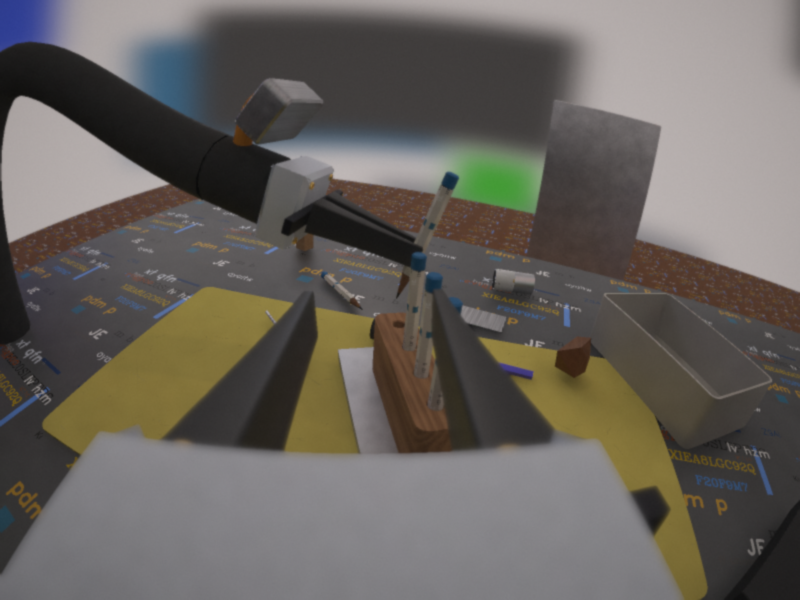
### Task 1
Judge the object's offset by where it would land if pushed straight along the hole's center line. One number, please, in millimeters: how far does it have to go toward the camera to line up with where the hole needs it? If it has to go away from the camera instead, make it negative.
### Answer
-2.5 mm

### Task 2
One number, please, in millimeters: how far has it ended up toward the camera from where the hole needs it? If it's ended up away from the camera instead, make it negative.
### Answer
+2.5 mm

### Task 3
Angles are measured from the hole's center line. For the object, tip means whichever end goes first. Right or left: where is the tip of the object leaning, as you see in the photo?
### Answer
left

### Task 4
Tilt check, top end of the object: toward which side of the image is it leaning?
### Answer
Right

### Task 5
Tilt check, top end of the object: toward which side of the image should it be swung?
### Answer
Left

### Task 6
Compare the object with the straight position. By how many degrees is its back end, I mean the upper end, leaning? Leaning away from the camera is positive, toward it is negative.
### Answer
-2°

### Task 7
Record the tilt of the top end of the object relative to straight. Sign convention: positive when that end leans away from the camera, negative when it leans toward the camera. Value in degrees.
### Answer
-2°

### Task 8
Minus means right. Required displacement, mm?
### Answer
-3.5 mm

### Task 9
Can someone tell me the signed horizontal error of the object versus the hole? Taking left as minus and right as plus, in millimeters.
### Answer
-3.5 mm

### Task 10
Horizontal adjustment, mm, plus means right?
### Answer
3.5 mm
